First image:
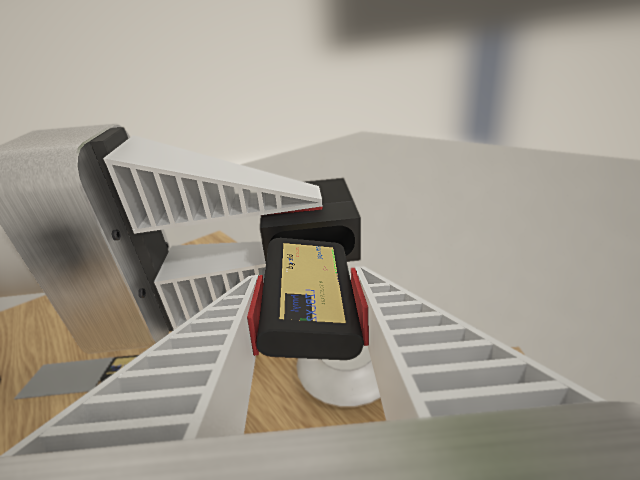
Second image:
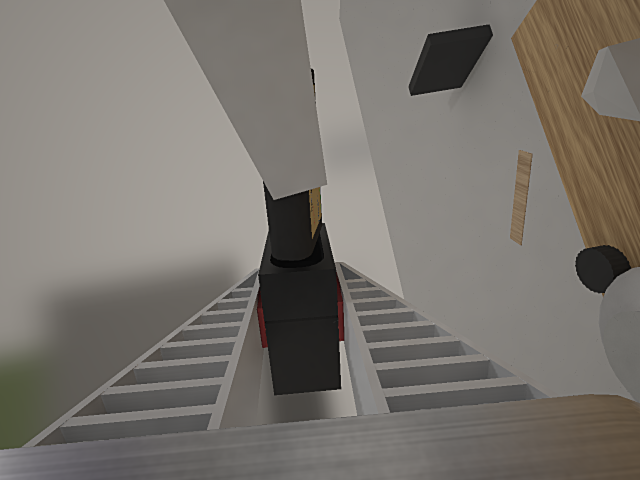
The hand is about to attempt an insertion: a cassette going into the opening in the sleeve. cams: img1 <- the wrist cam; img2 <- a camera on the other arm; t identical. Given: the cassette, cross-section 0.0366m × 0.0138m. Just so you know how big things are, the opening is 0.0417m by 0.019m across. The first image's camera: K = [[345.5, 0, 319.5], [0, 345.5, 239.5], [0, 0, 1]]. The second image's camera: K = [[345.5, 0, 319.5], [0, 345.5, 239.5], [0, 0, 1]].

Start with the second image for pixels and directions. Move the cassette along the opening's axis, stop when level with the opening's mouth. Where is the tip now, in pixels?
(300, 247)
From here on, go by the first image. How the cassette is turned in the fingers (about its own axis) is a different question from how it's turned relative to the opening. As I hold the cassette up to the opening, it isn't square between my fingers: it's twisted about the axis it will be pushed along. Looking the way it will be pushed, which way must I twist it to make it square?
Counterclockwise
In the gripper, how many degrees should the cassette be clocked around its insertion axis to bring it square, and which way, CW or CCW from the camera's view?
12° CCW
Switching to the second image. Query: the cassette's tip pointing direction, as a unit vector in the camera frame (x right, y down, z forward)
[0.05, 0.92, 0.40]
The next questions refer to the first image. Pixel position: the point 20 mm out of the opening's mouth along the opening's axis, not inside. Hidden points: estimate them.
(316, 269)
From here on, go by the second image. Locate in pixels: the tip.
(299, 239)
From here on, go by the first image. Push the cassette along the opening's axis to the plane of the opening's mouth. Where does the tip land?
(305, 247)
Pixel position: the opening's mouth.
(312, 245)
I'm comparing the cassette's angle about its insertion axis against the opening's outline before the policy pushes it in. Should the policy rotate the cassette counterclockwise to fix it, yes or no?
Yes.
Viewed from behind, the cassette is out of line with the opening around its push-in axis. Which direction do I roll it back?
Counterclockwise
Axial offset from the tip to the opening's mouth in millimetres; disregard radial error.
3 mm
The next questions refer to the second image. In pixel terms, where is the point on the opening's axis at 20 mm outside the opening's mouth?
(292, 193)
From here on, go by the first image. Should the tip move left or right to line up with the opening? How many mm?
right, 3 mm
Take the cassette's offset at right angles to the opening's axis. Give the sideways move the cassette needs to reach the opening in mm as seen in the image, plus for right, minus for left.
+3 mm
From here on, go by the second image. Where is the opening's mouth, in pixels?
(297, 244)
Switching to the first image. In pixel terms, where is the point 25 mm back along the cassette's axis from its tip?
(307, 285)
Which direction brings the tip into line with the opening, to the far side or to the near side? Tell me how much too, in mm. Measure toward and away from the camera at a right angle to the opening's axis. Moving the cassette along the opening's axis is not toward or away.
near side, 1 mm
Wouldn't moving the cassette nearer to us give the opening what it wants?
Yes
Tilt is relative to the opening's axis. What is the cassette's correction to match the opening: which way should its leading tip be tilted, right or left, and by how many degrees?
Left, 2 degrees
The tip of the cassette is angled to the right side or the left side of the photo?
It is angled to the right side.
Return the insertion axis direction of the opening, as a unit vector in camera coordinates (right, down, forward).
[-0.10, -0.53, 0.84]
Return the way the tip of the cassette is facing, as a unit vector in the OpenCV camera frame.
[-0.06, -0.54, 0.84]
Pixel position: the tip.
(306, 251)
